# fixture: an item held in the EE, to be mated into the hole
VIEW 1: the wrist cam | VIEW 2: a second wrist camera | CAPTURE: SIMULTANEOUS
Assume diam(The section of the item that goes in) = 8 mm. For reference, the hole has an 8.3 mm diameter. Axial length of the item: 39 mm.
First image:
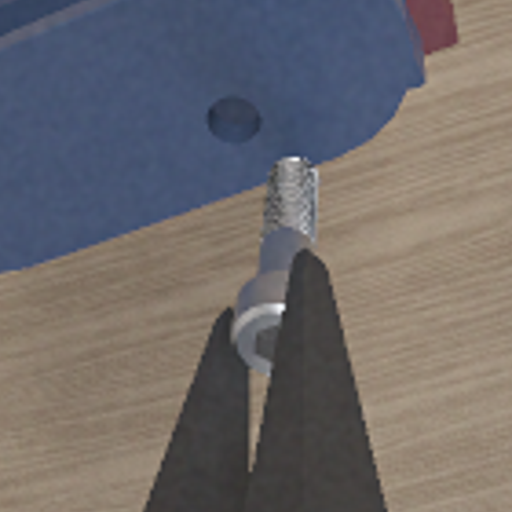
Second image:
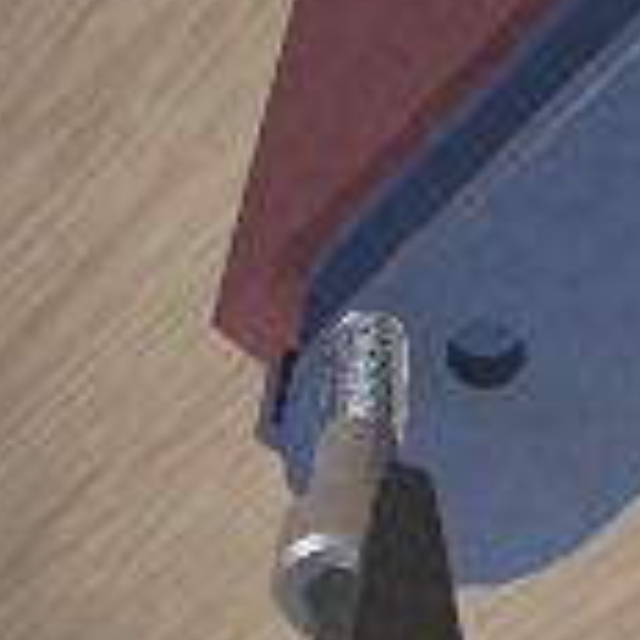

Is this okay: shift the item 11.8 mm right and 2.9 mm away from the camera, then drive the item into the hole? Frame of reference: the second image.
Yes. It's already straight, so go ahead.
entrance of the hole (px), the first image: (233, 120)
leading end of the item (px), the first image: (293, 177)
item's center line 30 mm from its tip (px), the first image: (283, 300)
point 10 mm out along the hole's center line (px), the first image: (227, 155)
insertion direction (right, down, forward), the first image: [0.00, -0.44, 0.90]
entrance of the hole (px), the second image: (485, 355)
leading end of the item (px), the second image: (370, 342)
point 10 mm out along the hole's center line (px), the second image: (485, 410)
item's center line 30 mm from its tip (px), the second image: (351, 529)
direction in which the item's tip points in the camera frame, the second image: [-0.01, -0.44, 0.90]
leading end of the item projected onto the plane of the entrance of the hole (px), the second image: (372, 324)
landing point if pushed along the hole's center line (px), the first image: (294, 166)

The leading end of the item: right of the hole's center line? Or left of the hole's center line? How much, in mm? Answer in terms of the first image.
right, 10.2 mm
